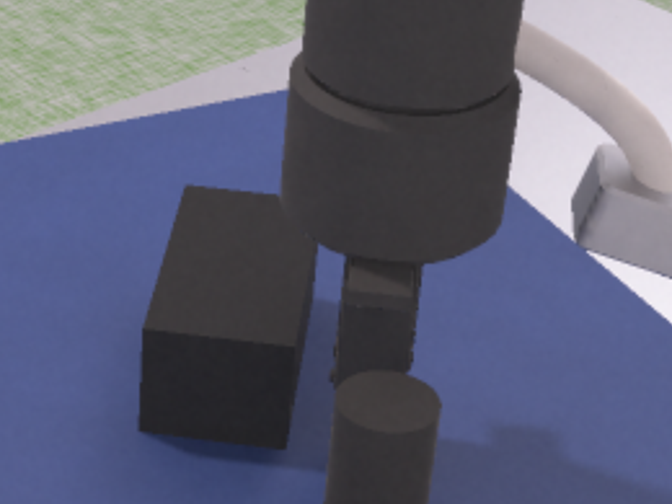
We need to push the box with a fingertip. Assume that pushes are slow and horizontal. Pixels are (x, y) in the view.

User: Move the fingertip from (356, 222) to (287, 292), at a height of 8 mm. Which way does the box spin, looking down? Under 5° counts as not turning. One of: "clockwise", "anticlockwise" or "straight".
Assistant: straight
